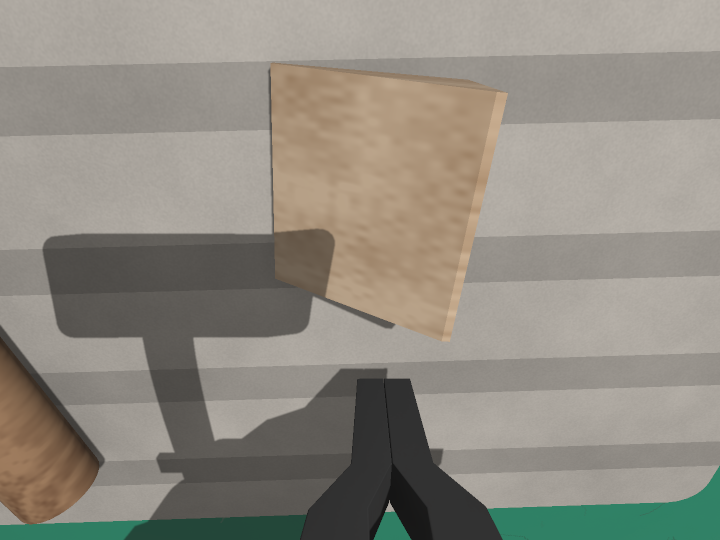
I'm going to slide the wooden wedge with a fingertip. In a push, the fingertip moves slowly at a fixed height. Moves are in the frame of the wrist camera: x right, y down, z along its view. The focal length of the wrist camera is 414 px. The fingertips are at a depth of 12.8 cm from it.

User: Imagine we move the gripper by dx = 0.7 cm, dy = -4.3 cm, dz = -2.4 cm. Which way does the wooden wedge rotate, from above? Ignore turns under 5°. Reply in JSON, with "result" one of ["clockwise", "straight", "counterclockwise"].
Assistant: {"result": "counterclockwise"}

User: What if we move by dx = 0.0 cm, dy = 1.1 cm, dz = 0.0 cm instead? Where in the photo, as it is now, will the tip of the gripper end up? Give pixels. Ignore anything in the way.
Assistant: (382, 433)

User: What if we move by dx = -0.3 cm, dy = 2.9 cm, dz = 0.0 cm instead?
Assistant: (374, 490)

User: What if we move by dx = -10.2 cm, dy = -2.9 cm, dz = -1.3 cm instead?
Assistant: (17, 308)

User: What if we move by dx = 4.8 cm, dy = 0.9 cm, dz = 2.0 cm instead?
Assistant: (515, 406)
